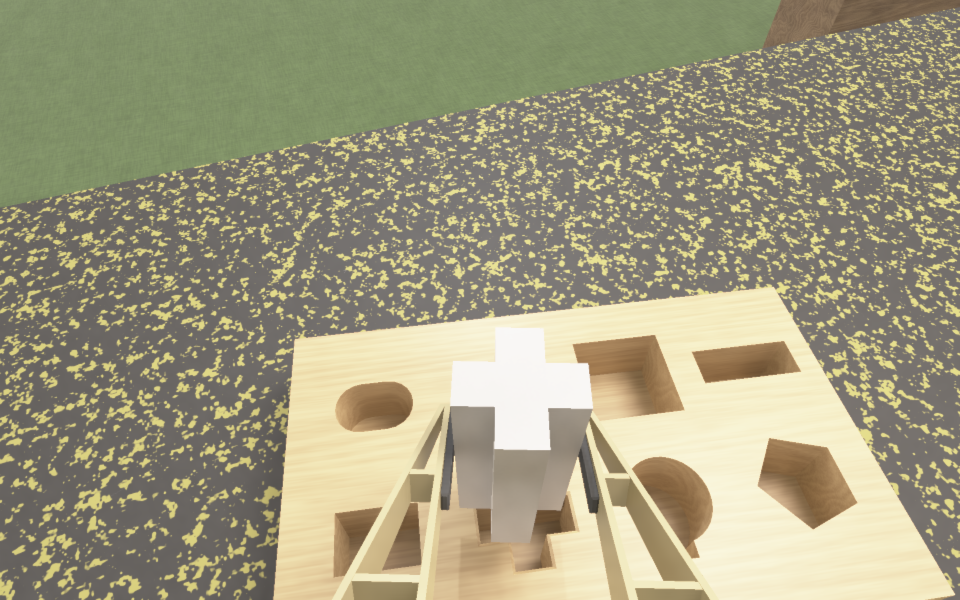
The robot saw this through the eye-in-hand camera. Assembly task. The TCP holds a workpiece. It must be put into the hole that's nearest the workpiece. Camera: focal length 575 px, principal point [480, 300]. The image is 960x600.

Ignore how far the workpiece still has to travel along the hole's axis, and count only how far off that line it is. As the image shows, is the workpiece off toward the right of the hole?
No

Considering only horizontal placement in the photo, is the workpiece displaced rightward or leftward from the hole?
It's displaced leftward.

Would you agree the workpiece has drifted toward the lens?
No

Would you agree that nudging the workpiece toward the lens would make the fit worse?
No

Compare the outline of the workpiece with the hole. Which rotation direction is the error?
Clockwise

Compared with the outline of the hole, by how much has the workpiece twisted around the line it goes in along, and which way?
Clockwise, 9°.

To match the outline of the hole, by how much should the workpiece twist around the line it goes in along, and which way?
Anticlockwise, 9°.
